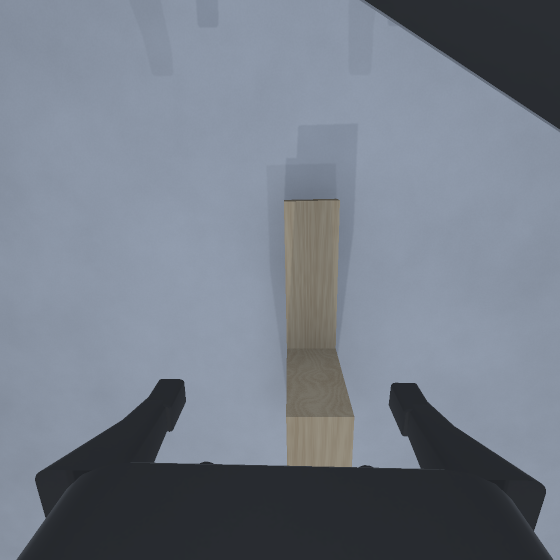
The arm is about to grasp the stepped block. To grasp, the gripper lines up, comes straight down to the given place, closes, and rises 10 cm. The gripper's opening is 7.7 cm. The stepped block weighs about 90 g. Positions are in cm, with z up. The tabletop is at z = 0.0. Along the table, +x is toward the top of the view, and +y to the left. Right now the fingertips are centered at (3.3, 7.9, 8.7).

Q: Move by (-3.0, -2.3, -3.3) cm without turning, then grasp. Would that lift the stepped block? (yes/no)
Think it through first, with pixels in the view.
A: Open fingertips: (255, 402) and (410, 405)
Their height above the table: 5.4 cm
Way in: clear.
The fingers overlap it by 1.9 cm from their tips.
Width at the pads: 3.1 cm
Once gripped, the pads press on it about 5° from head-on.
Weight: about 90 g
Center of mass: (313, 379), 0.3 cm horizontally from the middle of where it's gripped
The pads can hold that.
Answer: yes

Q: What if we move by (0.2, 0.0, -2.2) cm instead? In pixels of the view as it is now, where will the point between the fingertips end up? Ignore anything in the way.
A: (287, 357)

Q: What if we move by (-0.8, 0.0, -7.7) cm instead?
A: (287, 325)

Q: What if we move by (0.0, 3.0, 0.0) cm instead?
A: (208, 391)

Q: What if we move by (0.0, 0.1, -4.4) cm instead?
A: (285, 338)
